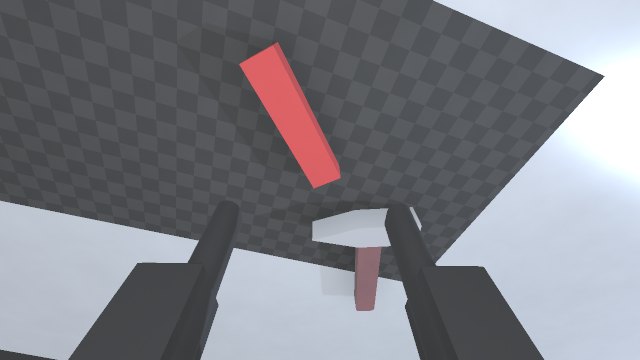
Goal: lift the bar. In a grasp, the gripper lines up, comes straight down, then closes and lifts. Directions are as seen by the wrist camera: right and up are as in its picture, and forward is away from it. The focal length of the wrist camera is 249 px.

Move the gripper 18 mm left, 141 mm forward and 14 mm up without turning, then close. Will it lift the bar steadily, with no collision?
No.

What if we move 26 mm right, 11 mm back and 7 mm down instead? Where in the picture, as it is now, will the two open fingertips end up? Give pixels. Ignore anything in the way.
(296, 234) and (454, 236)

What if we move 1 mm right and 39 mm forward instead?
(263, 204) and (370, 206)

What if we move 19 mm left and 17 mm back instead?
(177, 220) and (347, 222)

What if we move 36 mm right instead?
(321, 214) and (464, 216)

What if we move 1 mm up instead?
(241, 211) and (385, 213)

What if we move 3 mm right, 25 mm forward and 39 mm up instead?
(261, 137) and (379, 139)

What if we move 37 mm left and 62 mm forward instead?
(217, 202) and (310, 203)

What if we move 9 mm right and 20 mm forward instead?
(271, 209) and (393, 210)
